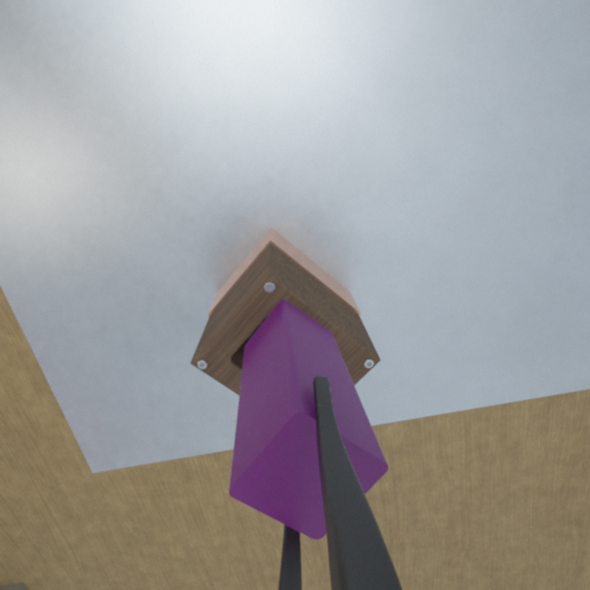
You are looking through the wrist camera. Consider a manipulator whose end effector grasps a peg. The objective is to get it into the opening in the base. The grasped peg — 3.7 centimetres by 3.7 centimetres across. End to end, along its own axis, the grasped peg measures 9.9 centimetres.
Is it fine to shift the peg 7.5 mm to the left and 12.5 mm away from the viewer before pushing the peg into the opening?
No. Tilt the peg's rear end 2° to the left and 3° away from the viewer, pivoting on its tip. Turn it 3° clockwise, as seen from its rear end. Then make that move, and push it straight in.
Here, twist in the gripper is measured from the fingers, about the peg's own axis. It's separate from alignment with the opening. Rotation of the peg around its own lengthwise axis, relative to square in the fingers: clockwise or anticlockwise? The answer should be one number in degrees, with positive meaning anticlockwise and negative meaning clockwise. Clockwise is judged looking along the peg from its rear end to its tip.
-26
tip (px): (288, 341)
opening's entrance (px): (276, 356)
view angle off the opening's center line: 31°
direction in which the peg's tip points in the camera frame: [-0.07, -0.30, 0.95]
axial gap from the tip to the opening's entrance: 5.0 mm
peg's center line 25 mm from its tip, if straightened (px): (290, 365)
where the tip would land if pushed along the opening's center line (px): (288, 337)
